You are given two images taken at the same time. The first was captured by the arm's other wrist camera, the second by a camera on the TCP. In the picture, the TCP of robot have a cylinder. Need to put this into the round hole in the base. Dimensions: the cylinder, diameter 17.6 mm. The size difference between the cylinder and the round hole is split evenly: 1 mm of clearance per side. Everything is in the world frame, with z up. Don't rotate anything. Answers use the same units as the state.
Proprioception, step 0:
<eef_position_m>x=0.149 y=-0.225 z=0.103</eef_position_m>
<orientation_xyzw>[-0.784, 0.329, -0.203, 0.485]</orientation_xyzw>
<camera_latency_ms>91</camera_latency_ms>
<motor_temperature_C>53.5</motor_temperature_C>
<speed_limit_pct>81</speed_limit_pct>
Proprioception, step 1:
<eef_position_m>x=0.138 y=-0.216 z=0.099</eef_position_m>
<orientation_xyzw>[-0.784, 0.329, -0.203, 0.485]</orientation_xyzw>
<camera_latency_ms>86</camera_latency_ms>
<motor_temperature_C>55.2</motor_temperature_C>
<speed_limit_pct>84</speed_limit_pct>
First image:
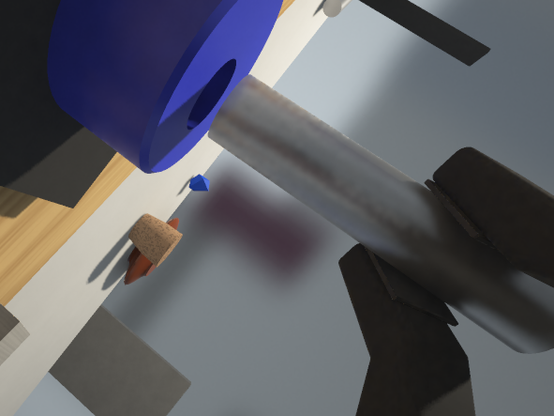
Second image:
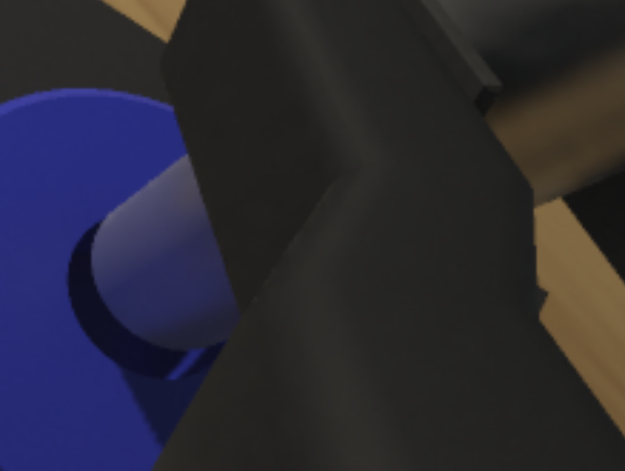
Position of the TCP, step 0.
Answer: x=0.149 y=-0.225 z=0.103
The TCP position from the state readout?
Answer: x=0.138 y=-0.216 z=0.099
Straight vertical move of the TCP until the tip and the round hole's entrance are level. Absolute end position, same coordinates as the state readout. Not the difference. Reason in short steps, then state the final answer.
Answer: Now at x=0.138 y=-0.216 z=0.099
Move by x=0.000 y=0.000 z=-0.005
x: 0.138 + 0.000 = 0.138
y: -0.216 + 0.000 = -0.216
z: 0.099 - 0.005 = 0.094
Answer: x=0.138 y=-0.216 z=0.094
